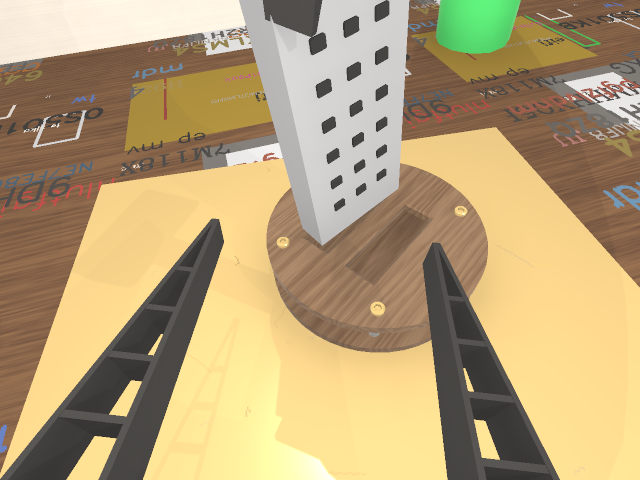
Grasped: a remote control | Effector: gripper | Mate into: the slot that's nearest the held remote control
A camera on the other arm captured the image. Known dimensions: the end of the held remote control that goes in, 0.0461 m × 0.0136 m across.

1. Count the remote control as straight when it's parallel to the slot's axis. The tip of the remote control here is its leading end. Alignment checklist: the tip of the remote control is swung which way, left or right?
right
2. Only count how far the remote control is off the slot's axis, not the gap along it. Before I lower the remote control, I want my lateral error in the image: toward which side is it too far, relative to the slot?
The right.
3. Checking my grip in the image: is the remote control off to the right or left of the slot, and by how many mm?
Right, 1.9 mm
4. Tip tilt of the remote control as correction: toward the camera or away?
As correction, the tip should be tilted 2° toward the camera.
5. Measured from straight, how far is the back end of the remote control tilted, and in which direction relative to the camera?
2°, toward the camera
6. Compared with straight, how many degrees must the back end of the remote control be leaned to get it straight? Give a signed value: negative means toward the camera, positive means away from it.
+2°
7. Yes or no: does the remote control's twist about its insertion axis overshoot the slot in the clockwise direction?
Yes
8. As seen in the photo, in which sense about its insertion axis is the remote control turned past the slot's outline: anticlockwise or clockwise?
clockwise
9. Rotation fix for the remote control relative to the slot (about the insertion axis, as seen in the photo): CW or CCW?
CCW
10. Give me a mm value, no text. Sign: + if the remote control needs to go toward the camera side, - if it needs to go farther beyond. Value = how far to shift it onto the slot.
-6.0
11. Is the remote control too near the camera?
Yes
